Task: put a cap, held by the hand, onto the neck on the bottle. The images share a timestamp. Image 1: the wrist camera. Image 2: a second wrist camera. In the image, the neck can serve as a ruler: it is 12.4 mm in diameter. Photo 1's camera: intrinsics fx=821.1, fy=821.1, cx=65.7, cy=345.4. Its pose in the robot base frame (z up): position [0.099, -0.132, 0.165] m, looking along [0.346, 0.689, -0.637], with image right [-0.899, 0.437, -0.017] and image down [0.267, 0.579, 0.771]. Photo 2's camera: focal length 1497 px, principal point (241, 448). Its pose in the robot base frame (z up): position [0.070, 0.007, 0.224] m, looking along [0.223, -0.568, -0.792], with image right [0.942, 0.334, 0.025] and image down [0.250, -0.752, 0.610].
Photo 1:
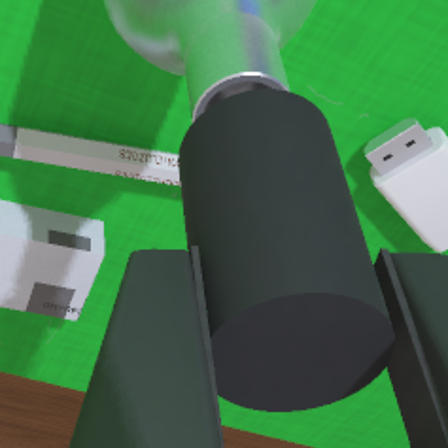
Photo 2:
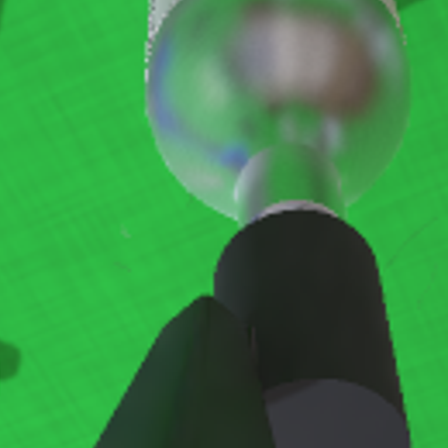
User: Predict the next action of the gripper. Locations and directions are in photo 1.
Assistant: It's lined up and straight, so slide it straight on.
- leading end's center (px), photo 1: (253, 153)
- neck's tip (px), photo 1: (242, 117)
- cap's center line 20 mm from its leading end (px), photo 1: (278, 274)
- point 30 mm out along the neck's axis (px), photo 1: (278, 294)
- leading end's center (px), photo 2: (296, 281)
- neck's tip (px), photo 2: (295, 250)
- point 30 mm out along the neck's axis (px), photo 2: (312, 408)
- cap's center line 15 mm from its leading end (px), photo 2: (304, 359)
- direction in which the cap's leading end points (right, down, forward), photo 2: [-0.03, -0.61, 0.79]
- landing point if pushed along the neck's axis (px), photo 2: (292, 248)
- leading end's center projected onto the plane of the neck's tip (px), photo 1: (246, 117)
